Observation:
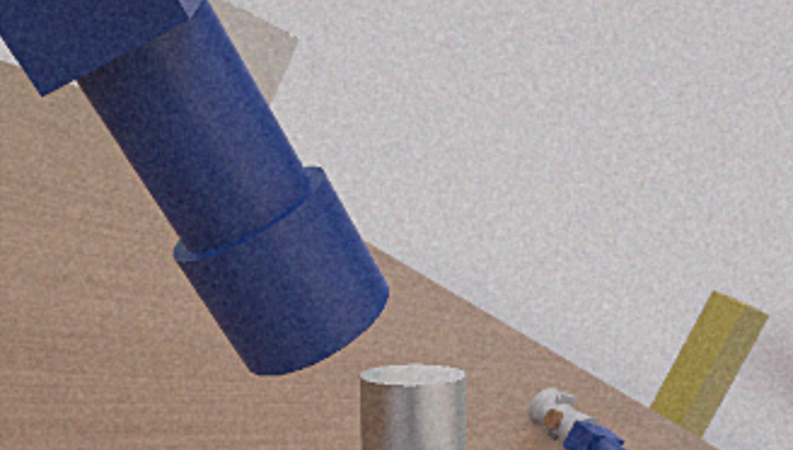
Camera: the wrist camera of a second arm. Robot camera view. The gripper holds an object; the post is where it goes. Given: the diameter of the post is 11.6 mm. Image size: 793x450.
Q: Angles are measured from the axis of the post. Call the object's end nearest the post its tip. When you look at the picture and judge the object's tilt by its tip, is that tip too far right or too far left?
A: The tip is too far right.
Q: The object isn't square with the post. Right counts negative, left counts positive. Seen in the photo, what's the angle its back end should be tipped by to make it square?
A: -27°
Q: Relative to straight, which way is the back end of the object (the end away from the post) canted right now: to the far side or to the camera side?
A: Camera side
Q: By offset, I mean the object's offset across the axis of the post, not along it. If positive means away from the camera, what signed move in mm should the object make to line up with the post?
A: -4.3 mm
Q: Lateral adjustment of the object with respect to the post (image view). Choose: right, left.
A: Right
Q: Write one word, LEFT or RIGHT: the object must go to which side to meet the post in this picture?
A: RIGHT
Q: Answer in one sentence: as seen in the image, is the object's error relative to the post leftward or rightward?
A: Its error is leftward.
